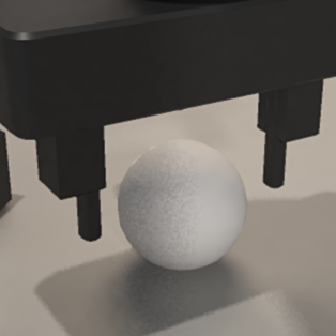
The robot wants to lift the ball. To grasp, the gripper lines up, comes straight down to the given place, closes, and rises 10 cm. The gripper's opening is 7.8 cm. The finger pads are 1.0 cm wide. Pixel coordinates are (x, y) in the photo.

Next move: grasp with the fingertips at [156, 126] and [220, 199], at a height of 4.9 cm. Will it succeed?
No
